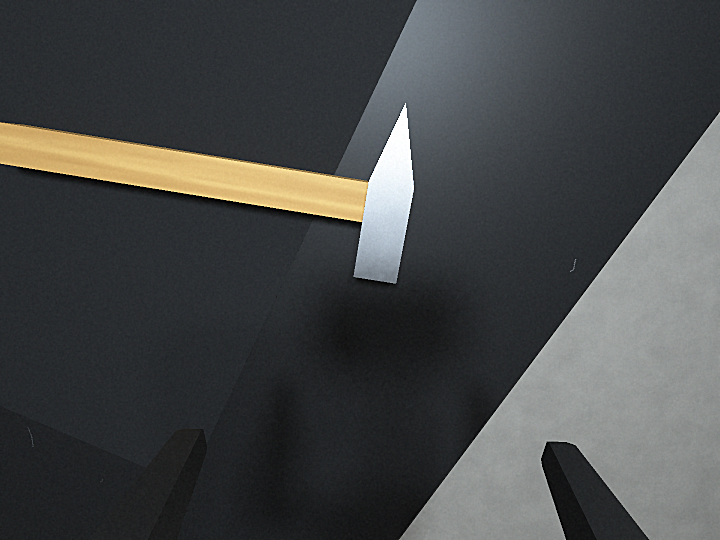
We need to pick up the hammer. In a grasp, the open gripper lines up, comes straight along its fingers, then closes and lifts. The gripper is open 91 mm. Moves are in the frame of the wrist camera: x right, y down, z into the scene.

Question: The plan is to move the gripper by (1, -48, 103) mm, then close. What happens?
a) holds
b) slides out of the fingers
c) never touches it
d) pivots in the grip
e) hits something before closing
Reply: a

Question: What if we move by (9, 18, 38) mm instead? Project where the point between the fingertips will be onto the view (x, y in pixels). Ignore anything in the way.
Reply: (396, 453)

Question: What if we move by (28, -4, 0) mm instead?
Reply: (478, 428)

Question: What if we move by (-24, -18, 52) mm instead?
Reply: (308, 344)

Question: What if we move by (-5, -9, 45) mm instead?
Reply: (356, 372)
